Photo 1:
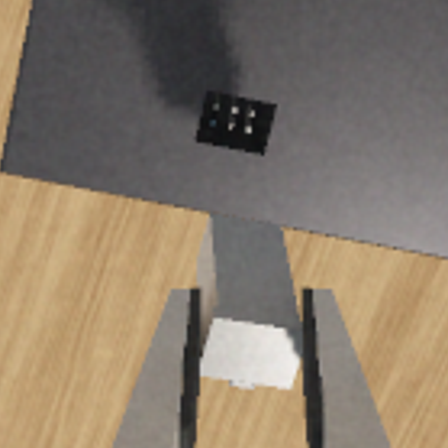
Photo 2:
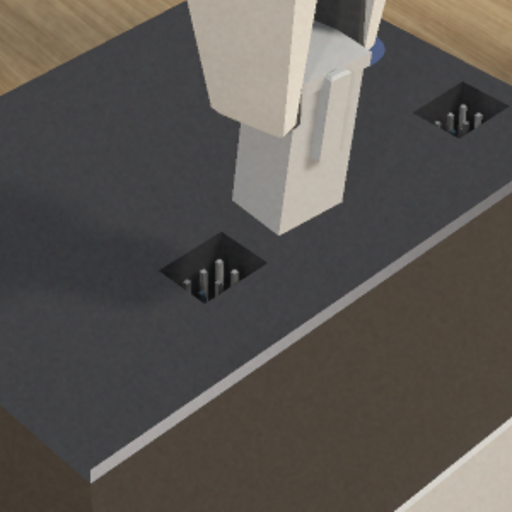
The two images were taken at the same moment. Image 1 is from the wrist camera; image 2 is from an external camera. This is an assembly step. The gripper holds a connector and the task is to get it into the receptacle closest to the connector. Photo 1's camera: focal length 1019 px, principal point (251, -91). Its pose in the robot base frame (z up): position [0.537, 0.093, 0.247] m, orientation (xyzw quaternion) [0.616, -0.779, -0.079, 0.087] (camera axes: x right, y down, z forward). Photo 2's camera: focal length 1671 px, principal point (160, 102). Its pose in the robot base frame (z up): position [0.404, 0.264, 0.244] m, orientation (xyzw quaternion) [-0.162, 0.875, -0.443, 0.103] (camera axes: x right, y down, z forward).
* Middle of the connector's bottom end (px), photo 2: (286, 202)
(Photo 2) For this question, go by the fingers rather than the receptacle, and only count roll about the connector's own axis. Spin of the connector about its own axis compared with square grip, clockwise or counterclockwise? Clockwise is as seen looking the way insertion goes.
Clockwise
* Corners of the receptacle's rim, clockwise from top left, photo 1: (206, 89), (277, 104), (264, 155), (194, 141)
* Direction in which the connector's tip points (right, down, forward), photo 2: [-0.06, 0.81, 0.59]
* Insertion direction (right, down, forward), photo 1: [-0.04, -0.23, 0.97]
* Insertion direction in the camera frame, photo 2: [0.04, 0.81, 0.59]
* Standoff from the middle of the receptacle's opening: 16.2 mm
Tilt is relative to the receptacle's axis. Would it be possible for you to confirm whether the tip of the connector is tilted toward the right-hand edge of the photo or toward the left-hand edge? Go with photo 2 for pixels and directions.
It is tilted toward the left-hand edge.
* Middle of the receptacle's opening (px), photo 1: (235, 123)
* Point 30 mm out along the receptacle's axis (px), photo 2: (208, 85)
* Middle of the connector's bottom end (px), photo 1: (238, 242)
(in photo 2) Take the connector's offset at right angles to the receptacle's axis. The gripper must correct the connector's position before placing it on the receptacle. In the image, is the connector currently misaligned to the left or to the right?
To the right
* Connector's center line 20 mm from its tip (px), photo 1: (250, 336)
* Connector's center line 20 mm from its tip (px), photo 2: (304, 73)
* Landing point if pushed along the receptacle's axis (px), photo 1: (236, 188)
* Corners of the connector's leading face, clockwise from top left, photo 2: (231, 201), (294, 169), (341, 203), (278, 237)
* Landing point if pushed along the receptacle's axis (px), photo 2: (285, 298)
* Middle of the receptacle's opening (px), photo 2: (213, 266)
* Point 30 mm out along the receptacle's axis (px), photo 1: (241, 220)
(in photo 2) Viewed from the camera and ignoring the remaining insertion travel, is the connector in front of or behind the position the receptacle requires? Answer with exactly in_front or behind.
in_front
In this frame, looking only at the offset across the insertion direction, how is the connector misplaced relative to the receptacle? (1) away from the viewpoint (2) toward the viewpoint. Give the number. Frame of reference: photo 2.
2
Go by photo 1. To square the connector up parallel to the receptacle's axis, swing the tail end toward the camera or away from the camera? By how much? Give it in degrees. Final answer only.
Toward, 4.9 deg
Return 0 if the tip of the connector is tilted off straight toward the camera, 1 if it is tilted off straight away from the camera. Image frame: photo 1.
0
